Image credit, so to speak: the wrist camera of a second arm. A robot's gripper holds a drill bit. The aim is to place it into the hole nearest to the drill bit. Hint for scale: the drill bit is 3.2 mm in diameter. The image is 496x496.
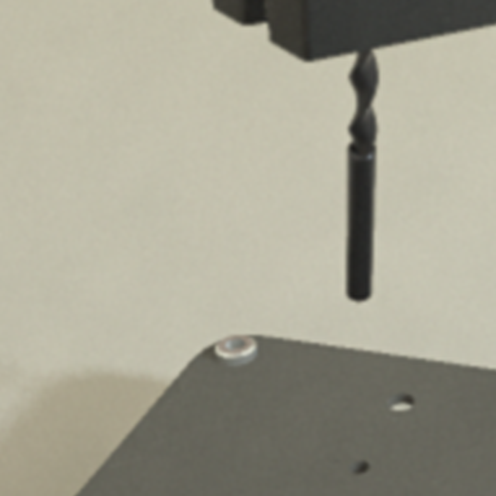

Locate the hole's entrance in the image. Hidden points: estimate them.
x=400, y=401

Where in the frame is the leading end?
x=359, y=292

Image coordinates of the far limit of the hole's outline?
x=400, y=393

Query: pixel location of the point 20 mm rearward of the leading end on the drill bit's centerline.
x=361, y=184

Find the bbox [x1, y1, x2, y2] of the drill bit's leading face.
[345, 282, 372, 303]

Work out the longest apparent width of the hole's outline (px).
28

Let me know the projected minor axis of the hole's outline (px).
16

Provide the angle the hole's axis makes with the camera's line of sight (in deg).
55

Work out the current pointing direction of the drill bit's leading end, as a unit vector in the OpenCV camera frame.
[-0.11, 0.67, 0.74]

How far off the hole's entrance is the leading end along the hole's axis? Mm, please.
17.1 mm

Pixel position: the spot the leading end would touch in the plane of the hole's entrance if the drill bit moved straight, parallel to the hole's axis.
x=368, y=412

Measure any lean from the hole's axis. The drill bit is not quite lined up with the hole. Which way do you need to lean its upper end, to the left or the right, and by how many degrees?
To the left, 4°

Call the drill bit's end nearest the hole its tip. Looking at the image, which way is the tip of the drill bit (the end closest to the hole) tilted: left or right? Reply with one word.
left

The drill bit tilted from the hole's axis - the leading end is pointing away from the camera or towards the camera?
away

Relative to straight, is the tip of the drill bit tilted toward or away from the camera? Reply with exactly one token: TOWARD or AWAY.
AWAY

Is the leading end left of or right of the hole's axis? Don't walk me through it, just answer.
left

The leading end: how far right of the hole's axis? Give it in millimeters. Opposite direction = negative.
-4.0

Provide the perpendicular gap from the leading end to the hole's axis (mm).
4.4
